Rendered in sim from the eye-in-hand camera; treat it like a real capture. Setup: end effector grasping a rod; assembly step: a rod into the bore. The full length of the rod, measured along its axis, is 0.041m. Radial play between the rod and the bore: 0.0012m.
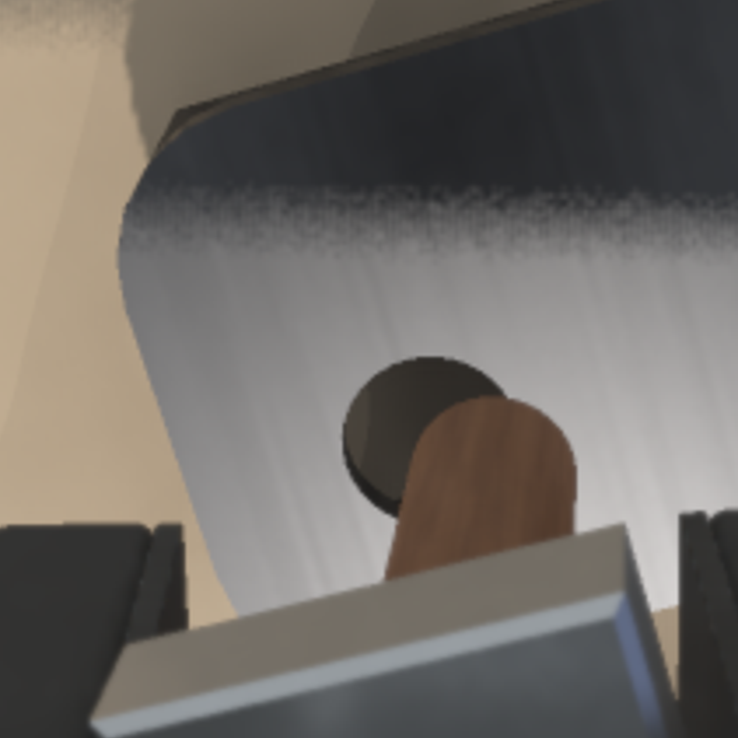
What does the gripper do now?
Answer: Swing the rod's back end 3° right, pivoting on its tip. Shift the rod 3.2 mm left and 6.7 mm away from the camera. Then push it straight in.
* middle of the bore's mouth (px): (431, 441)
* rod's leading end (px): (493, 475)
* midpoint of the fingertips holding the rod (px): (434, 635)
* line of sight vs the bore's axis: 19°
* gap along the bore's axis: 24.2 mm
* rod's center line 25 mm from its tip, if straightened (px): (500, 702)
